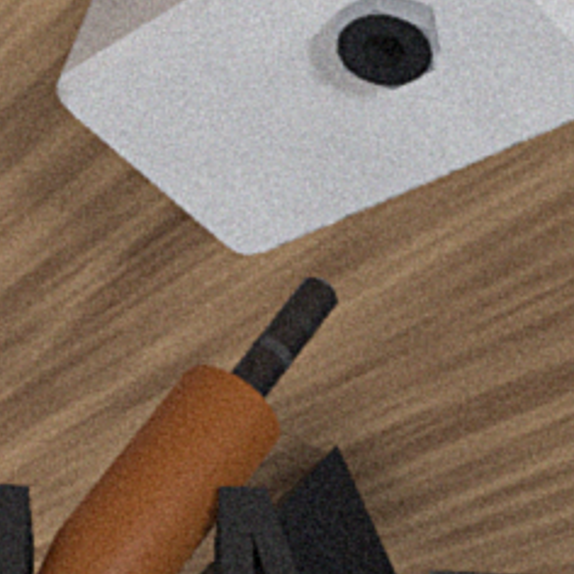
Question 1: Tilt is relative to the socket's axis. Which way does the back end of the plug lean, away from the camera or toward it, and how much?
Away from the camera, 2 degrees.
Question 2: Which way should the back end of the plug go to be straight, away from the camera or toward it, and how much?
Toward the camera, 2 degrees.
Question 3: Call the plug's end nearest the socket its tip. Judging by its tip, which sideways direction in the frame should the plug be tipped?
Left
